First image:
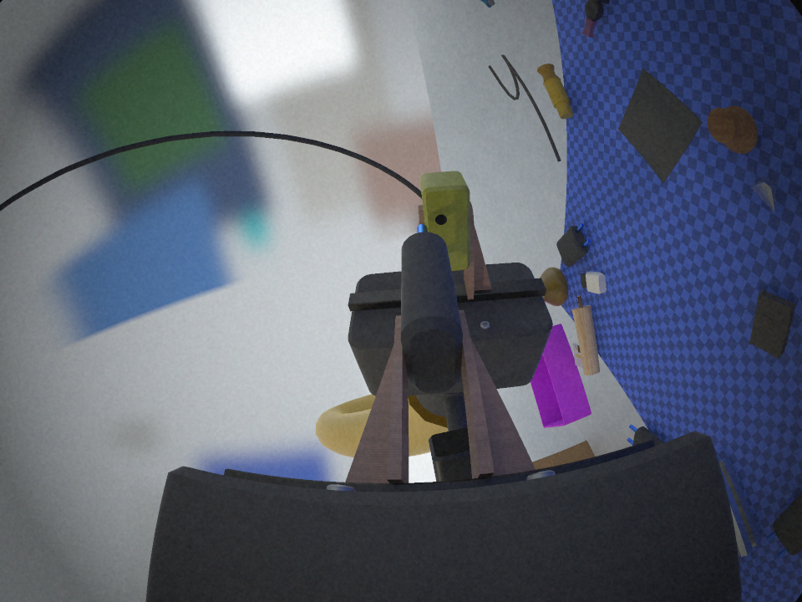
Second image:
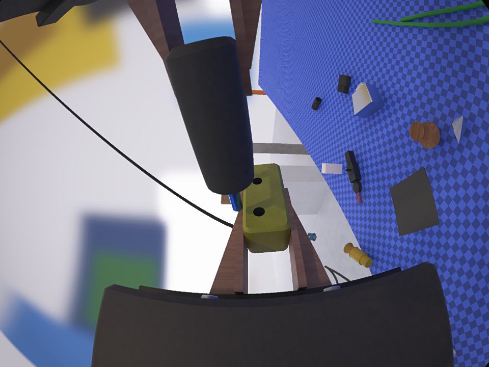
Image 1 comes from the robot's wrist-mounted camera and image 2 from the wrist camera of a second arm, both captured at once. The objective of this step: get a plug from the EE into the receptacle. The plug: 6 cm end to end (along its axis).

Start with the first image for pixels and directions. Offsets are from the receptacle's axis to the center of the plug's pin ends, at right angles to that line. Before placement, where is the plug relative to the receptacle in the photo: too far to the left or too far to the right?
It's too far to the left.
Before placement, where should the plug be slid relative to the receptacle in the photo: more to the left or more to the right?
It should be slid more to the right.
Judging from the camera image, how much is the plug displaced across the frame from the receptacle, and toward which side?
8.3 mm toward the left
